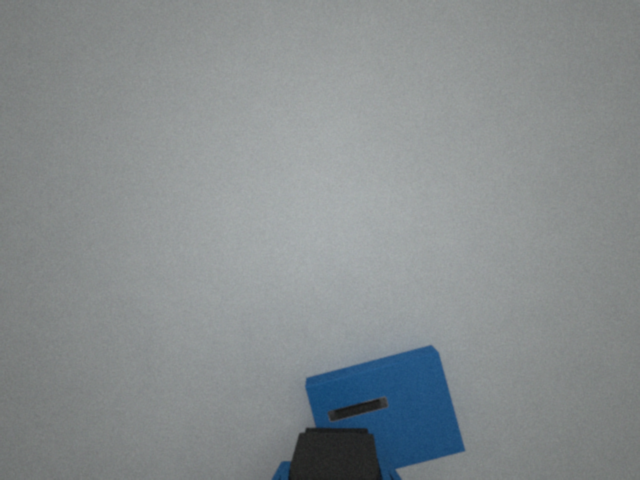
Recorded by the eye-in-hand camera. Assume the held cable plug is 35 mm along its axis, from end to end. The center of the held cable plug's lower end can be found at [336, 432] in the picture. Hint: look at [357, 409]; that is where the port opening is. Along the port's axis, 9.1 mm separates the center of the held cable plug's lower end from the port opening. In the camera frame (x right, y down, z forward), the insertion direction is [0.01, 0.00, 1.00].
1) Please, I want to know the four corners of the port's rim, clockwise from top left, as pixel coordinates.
[327, 411], [385, 396], [388, 406], [330, 421]
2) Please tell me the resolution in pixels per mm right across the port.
1.8
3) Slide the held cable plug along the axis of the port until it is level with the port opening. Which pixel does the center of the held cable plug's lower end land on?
[335, 421]
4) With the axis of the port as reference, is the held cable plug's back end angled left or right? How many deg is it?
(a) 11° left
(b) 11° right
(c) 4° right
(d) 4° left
d
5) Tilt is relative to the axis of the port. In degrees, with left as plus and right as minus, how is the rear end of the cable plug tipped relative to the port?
+4°
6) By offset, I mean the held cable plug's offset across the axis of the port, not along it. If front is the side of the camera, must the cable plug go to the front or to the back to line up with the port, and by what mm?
To the front, 5.2 mm.
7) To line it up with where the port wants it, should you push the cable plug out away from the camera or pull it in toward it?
Pull in
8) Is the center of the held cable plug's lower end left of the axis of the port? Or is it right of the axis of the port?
Left
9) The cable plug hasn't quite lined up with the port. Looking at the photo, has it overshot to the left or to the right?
It has overshot to the left.
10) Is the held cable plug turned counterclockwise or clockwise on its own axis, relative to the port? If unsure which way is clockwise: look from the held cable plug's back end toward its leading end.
Clockwise
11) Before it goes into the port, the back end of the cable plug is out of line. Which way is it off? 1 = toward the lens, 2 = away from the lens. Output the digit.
1
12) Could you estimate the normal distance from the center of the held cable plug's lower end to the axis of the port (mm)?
14.1 mm
